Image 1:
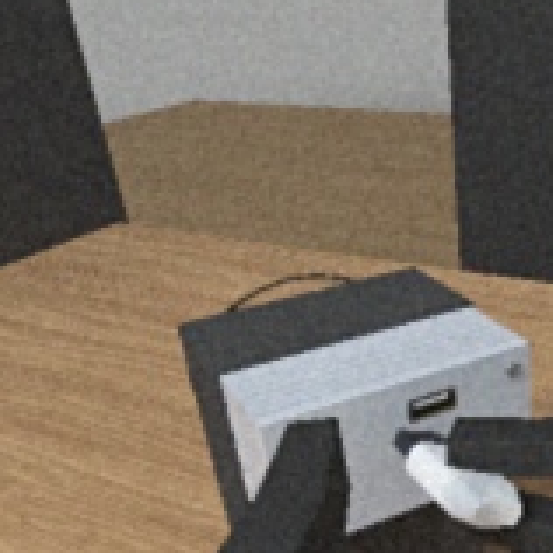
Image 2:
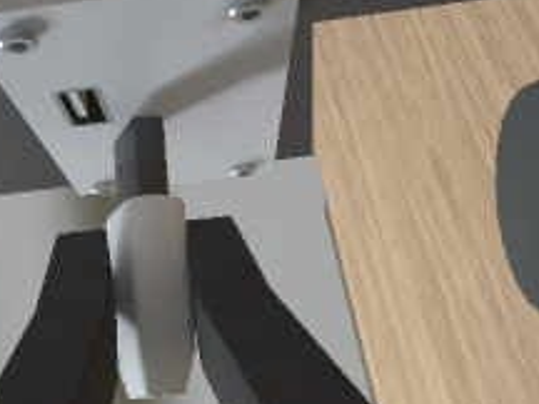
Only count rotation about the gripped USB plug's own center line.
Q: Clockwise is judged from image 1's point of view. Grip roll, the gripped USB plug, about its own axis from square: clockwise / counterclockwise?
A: Clockwise
